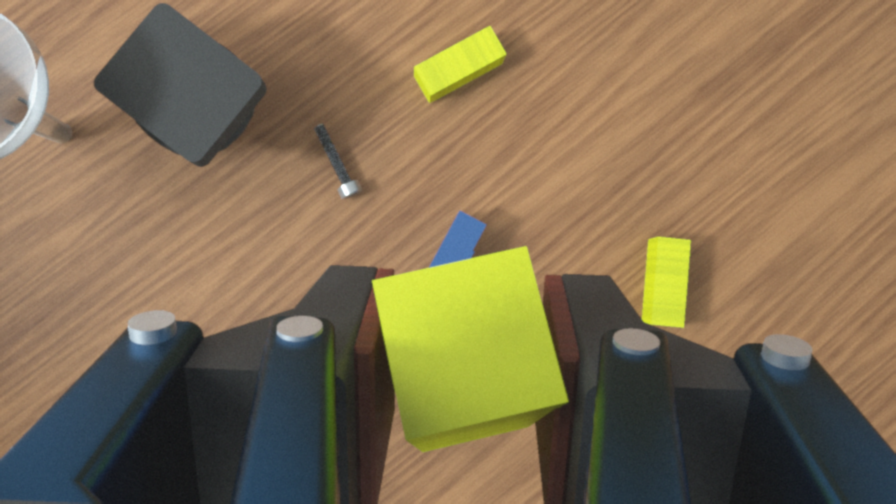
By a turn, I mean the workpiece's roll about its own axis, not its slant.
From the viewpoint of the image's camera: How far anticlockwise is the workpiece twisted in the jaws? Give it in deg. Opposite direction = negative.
15
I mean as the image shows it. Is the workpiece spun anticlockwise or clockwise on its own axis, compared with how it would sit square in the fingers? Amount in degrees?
15 degrees anticlockwise
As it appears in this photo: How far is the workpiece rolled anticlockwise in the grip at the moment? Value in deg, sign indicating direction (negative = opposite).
15
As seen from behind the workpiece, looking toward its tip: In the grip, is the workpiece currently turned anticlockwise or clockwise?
anticlockwise
